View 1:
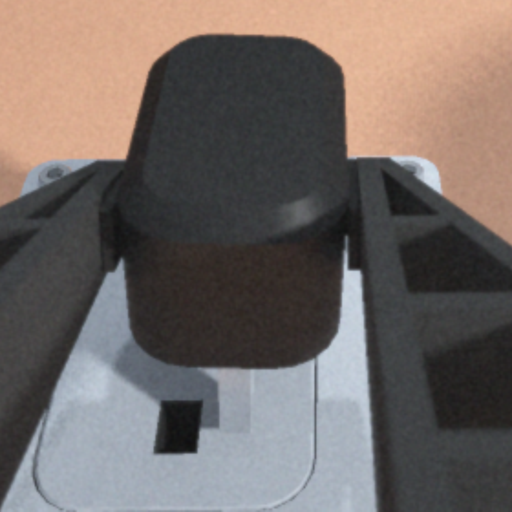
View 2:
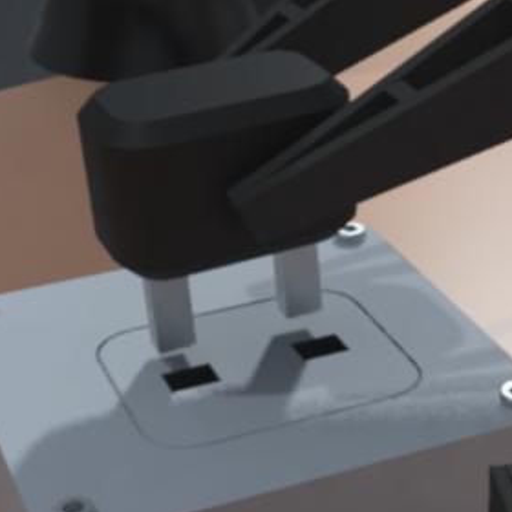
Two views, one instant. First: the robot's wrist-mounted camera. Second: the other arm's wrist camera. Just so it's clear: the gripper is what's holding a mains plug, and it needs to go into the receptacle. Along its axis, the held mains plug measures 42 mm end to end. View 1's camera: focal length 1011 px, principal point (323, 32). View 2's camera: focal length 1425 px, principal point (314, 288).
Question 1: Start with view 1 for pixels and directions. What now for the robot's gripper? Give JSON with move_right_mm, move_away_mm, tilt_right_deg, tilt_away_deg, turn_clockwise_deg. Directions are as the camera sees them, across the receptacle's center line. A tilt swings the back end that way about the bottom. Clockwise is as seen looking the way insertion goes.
{"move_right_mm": -7.8, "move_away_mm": 1.4, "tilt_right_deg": -3, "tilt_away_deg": -2, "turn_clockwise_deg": 0}

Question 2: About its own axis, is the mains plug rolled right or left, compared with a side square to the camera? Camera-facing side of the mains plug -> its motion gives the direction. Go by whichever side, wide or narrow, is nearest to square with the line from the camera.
Left
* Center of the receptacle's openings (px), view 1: (187, 357)
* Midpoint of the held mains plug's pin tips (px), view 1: (242, 348)
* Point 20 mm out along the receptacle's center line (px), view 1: (174, 259)
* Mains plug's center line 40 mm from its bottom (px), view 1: (240, 120)
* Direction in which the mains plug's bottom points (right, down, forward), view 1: [-0.04, 0.85, 0.53]
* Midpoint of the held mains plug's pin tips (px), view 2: (238, 328)
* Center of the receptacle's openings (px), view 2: (256, 362)
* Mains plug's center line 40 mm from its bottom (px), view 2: (212, 94)
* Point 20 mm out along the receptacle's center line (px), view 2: (252, 250)
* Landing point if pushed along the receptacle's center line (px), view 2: (238, 338)
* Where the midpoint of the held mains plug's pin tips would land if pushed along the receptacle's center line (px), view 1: (243, 357)

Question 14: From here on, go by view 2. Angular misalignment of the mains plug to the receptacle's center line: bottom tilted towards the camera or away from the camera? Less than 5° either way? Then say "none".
none

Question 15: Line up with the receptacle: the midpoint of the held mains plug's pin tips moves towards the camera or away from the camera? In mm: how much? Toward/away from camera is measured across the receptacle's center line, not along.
Towards, 7.5 mm
